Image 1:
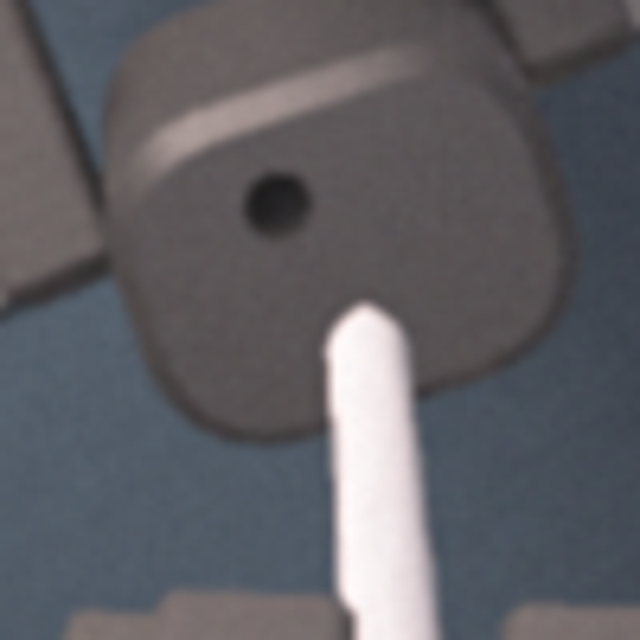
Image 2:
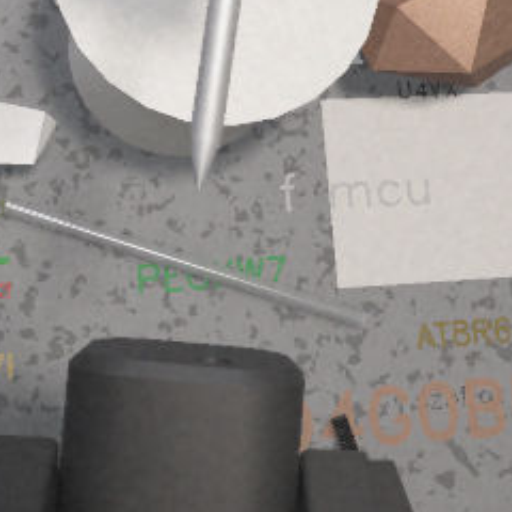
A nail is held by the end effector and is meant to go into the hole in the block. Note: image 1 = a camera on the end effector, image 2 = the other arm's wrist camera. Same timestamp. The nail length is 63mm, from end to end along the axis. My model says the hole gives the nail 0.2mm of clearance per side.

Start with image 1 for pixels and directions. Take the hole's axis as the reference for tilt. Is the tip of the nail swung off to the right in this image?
Yes.

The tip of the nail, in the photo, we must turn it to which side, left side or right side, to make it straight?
left

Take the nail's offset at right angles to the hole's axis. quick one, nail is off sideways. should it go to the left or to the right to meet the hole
to the left

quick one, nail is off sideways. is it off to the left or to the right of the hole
to the right
